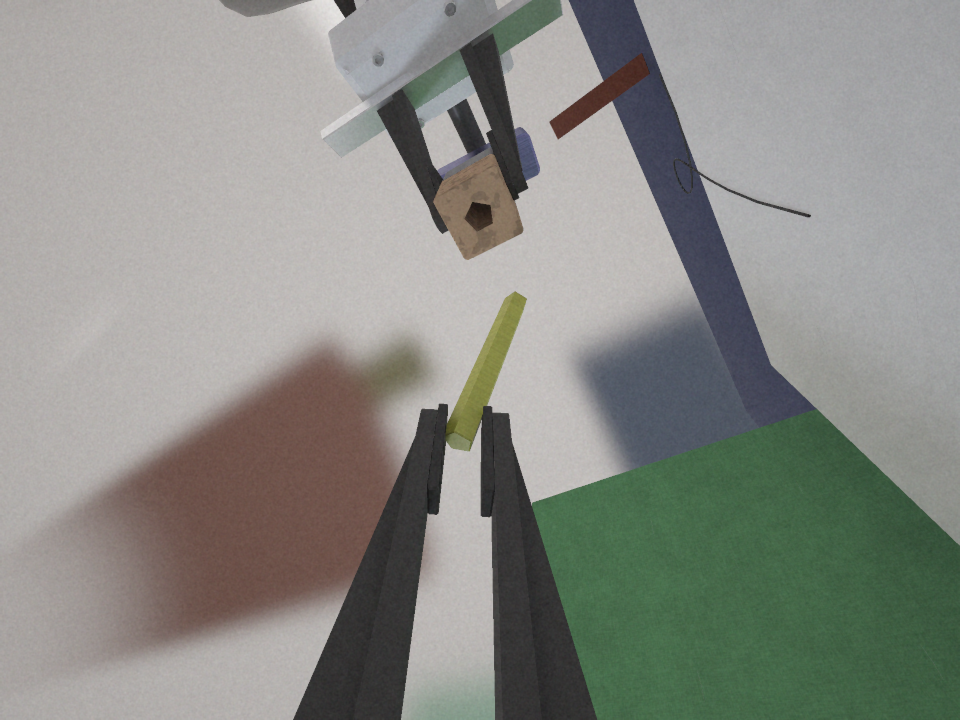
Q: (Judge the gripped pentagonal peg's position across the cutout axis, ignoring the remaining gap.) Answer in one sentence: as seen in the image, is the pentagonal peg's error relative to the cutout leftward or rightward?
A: Its error is rightward.

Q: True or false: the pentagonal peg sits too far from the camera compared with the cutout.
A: True

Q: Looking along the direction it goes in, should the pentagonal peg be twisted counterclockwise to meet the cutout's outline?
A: Yes.

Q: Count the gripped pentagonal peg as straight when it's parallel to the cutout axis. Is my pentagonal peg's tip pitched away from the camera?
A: No.

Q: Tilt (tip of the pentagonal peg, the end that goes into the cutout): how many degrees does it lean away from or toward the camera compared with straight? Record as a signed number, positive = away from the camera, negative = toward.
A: -6°

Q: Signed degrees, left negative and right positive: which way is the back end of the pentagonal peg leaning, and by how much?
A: -18°
